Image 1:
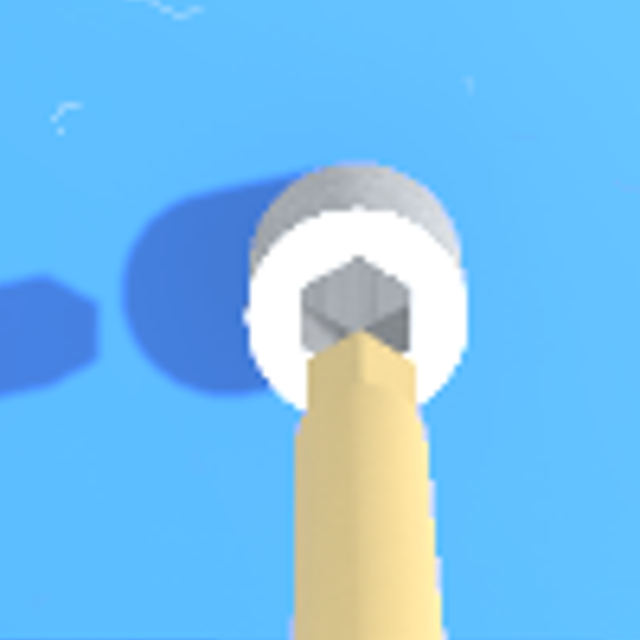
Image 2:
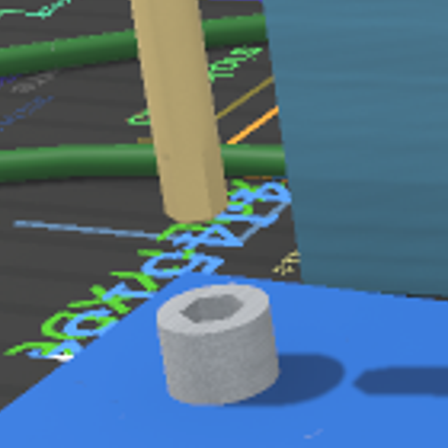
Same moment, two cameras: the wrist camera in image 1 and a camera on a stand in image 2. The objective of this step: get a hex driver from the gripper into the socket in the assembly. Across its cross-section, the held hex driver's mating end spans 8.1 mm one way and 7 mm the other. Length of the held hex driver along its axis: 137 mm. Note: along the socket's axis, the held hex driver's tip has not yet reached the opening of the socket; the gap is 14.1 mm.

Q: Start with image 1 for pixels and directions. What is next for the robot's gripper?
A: It's lined up and straight, so slide it straight in.
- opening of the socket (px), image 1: (357, 318)
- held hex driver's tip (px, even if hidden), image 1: (358, 389)
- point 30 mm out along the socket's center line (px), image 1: (363, 483)
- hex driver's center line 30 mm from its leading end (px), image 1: (365, 575)
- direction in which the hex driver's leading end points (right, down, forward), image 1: [-0.02, -0.52, 0.85]
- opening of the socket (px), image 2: (212, 308)
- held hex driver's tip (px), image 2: (198, 213)
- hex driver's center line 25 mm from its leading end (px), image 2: (169, 36)
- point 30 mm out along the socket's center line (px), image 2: (180, 102)
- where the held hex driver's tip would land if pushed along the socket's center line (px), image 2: (213, 308)
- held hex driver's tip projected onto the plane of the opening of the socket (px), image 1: (356, 316)
